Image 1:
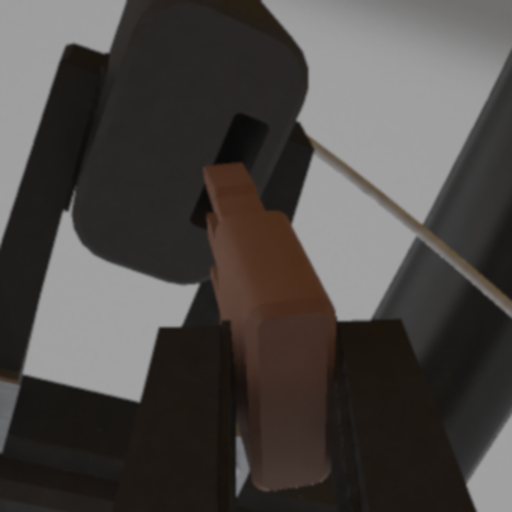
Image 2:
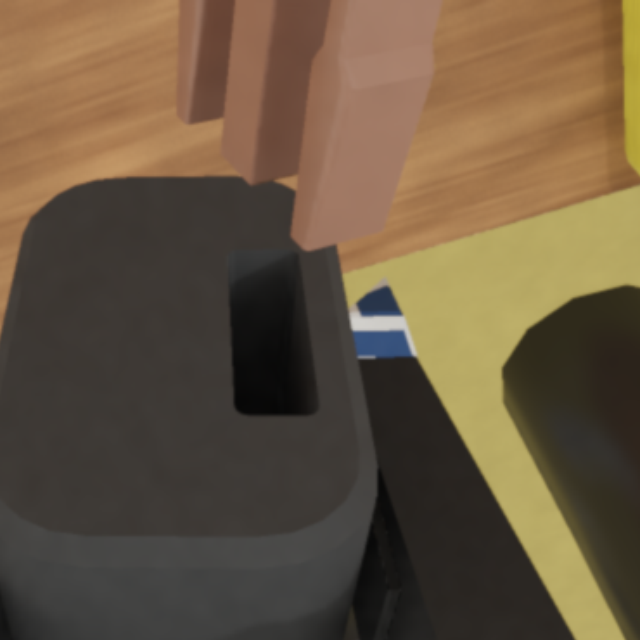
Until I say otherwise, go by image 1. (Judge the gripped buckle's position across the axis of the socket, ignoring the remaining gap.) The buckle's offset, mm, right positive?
-2.0 mm

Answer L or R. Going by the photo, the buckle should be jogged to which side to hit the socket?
R

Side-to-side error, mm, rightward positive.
-2.0 mm

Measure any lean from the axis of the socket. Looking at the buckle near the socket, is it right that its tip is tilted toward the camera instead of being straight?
Yes

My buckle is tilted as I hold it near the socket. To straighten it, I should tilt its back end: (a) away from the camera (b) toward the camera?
b

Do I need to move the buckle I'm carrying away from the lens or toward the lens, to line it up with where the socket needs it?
I need to move it toward the lens.

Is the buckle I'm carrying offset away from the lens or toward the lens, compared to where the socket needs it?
It's offset away from the lens.

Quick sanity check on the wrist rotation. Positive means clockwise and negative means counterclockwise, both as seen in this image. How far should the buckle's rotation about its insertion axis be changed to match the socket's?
27°

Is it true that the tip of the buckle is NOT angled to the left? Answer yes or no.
no

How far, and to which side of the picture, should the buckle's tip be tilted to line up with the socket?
3° to the right

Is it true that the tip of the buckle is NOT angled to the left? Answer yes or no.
no
